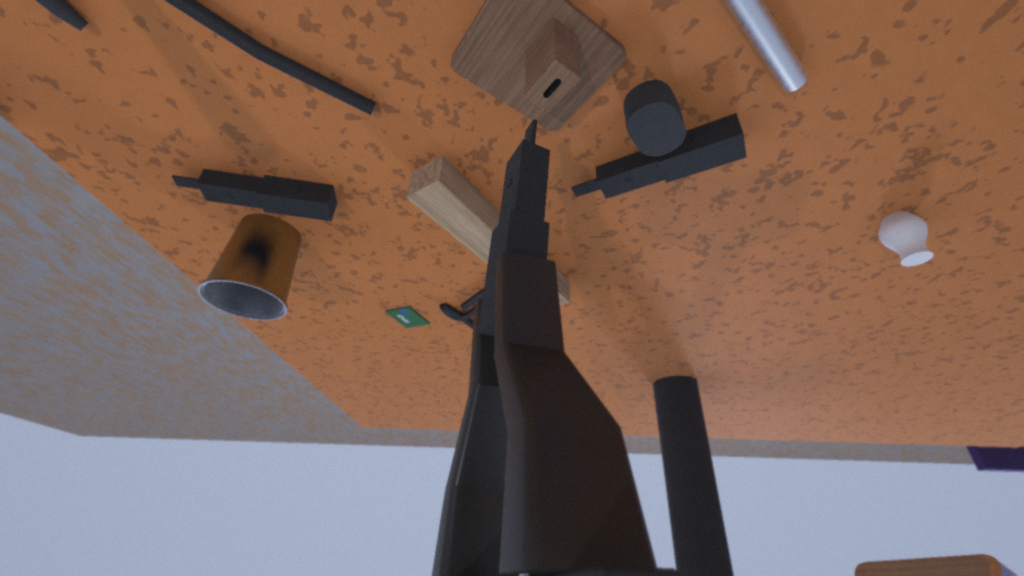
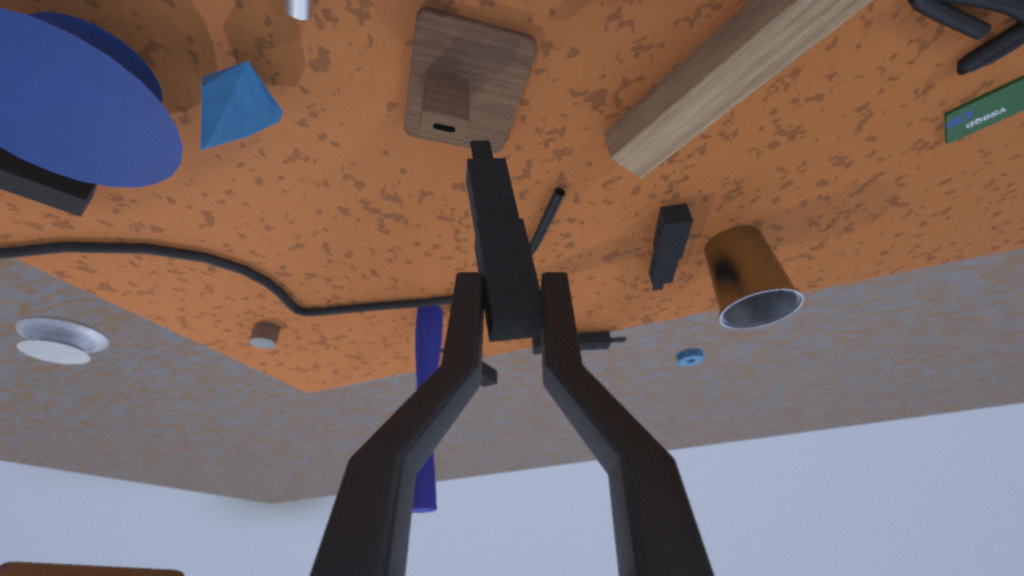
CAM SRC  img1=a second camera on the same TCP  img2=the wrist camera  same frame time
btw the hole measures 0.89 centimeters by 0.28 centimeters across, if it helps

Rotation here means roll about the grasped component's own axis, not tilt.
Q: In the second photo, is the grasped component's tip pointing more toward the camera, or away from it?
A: Away
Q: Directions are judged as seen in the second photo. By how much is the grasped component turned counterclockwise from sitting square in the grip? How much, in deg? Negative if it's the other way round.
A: -7
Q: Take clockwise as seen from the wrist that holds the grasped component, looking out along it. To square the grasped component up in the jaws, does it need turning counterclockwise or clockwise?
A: Counterclockwise
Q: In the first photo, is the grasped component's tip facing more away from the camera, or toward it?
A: Away
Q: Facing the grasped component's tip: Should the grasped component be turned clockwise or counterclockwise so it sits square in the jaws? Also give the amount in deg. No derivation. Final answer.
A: Clockwise, 7°
